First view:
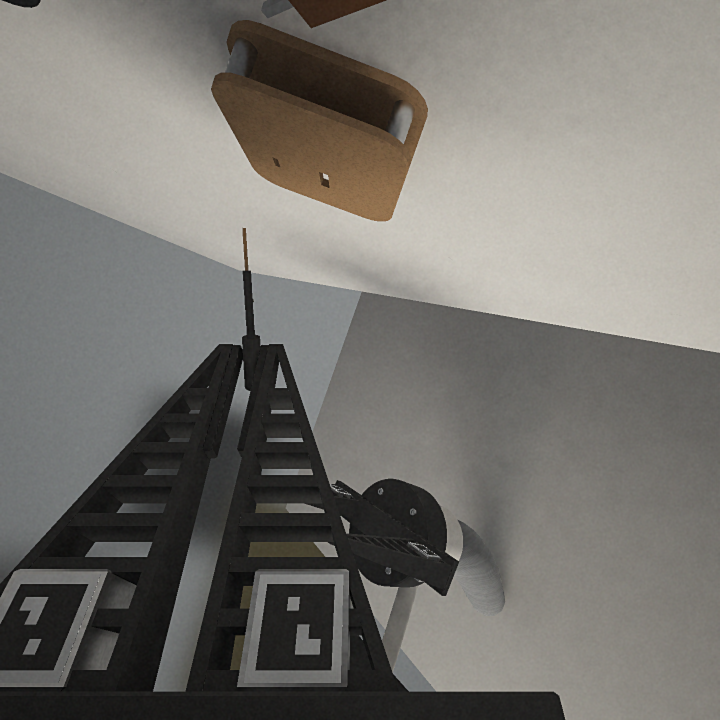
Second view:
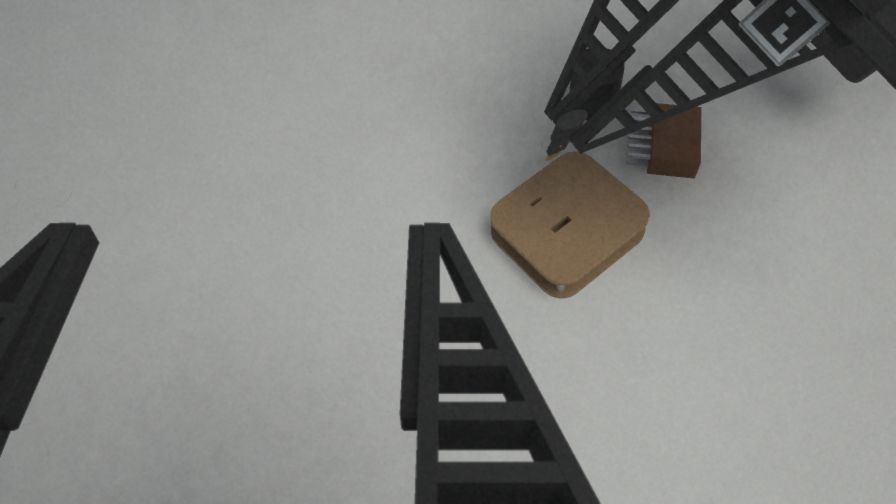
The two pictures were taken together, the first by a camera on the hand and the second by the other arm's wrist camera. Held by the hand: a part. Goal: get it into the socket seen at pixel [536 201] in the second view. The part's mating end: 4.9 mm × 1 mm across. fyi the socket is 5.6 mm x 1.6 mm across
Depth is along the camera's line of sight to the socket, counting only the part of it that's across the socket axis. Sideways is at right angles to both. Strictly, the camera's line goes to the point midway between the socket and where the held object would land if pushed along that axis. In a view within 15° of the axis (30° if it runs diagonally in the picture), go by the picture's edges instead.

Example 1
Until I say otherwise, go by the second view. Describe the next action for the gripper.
Swing the part's rear end 7° left and 21° away from the camera, pivoting on its tip. Turn it 16° counterclockwise, as seen from its rear end. Move the part 4.9 mm left and 5.4 mm towards the camera. Then guide it straight in.
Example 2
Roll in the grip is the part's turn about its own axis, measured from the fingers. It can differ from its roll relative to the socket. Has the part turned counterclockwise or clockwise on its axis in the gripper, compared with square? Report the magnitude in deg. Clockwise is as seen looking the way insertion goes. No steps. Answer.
16° clockwise
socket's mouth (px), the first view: (276, 162)
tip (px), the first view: (244, 228)
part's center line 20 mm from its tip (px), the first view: (248, 300)
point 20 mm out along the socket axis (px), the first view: (254, 227)
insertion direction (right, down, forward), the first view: [0.33, -0.94, -0.04]
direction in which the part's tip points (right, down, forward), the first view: [0.00, -0.97, -0.22]
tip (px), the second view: (551, 158)
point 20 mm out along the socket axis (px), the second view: (537, 173)
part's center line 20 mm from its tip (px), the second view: (559, 142)
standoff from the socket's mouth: 22.8 mm
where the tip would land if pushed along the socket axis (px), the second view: (548, 191)
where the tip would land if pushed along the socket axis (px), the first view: (270, 150)
